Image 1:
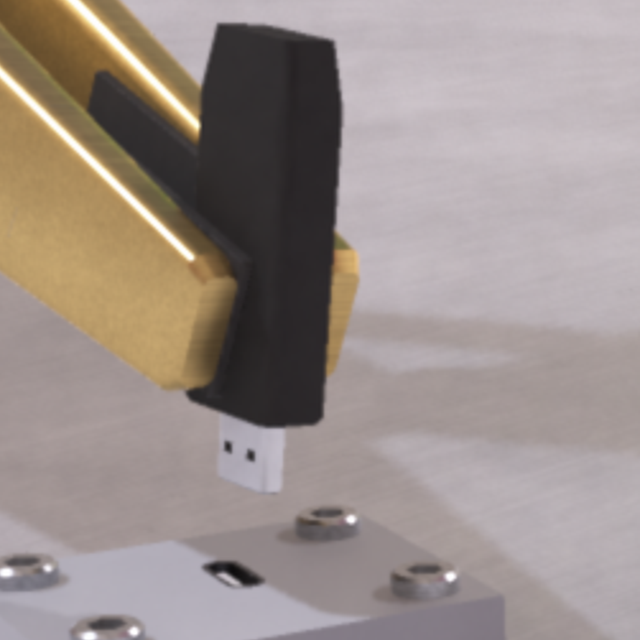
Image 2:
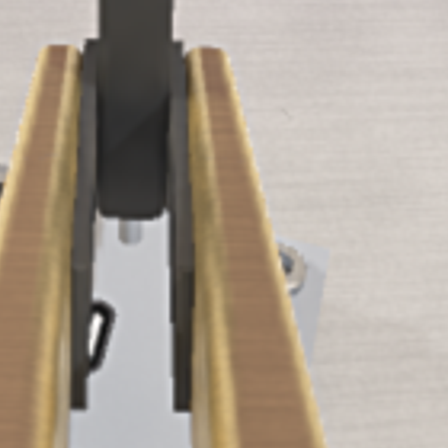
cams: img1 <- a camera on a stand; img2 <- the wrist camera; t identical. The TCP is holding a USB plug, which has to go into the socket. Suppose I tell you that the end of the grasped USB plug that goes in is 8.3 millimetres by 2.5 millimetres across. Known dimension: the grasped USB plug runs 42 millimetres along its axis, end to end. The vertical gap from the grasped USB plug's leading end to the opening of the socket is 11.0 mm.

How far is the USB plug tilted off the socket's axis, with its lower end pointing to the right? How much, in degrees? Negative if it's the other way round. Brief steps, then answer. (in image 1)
Lower end at (248, 484)
30 mm back along its center line: (267, 164)
If it were straight, that would be at (230, 165)
The difference has a component of 37.6 px to the right
At about 11.26 px/mm, that's 37.6 / 11.26 = 3.3 mm
Its top leans asin(3.3 / 30) = 6° that way, so its lower end points to the left
=> -6
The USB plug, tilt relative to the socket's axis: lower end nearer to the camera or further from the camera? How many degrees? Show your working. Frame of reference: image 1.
If it were straight, the USB plug would be seen about 74° from end-on
It's seen about 77° from end-on
Its top leans 77 - 74 = 3° further from the camera, so its lower end points nearer to the camera
=> nearer, 3°
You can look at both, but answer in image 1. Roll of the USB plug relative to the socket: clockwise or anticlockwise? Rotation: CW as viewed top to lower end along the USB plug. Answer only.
anticlockwise
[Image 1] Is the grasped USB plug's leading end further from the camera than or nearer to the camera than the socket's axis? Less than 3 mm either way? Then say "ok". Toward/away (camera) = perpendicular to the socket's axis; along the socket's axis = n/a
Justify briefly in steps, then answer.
Image 1: lower end at (248, 484), socket at (233, 574)
Image 2: lower end at (130, 216), socket at (91, 336)
Let g be the gap along the axis, d the offset away from image 1's camera, and s the offset to the right in image 1
s ≈ 1.9 mm
In image 1 it looks 8.2 mm out along the axis: 0.96 g + 0.29 d = 8.2
In image 2 it looks 12.8 mm out along the axis: 0.59 g - 0.73 d + 0.36 s = 12.8
Solving: g = 10.9 mm, d = -7.8 mm
=> nearer
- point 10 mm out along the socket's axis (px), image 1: (227, 474)
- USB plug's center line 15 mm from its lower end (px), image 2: (132, 116)
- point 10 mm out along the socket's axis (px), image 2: (102, 278)
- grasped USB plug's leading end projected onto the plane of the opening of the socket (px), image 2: (117, 280)
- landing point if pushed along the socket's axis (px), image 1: (255, 597)
